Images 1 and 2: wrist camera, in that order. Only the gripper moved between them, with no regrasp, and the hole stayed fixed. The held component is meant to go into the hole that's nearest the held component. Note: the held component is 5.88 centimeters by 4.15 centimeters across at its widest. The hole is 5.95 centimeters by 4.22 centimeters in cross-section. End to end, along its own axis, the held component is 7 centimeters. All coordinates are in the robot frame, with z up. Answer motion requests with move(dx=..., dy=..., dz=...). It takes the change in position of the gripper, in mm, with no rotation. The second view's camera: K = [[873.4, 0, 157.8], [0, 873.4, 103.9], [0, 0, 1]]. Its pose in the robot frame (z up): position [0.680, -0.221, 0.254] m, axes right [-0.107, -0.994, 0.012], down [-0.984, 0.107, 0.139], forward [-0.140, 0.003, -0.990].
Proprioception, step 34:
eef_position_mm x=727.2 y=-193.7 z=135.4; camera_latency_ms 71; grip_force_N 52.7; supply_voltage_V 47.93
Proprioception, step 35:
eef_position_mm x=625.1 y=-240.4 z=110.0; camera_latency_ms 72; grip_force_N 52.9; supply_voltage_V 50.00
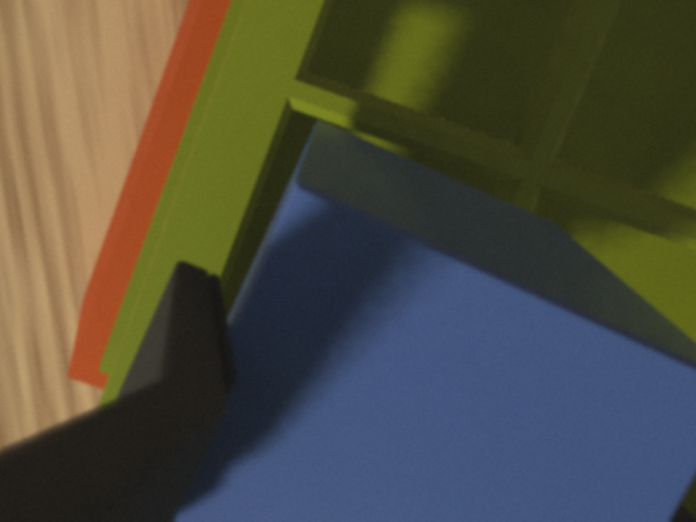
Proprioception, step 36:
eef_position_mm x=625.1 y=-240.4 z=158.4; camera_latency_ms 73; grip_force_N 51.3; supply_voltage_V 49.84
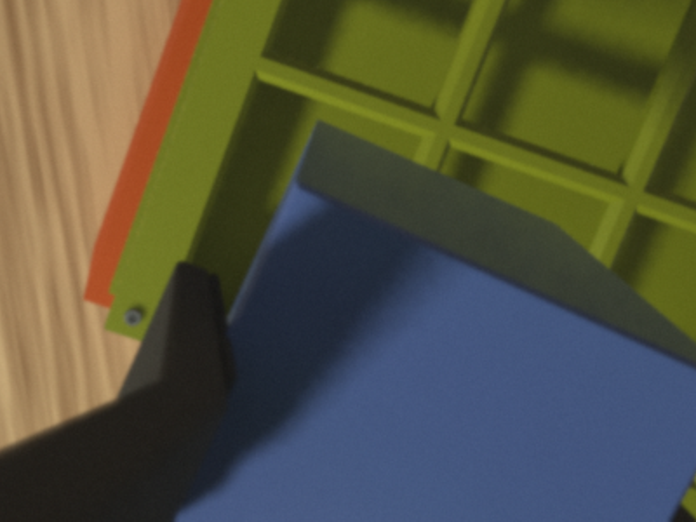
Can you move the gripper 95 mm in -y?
move(dx=0.0, dy=-95.0, dz=0.0)
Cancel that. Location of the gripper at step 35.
x=625.1 y=-240.4 z=110.0
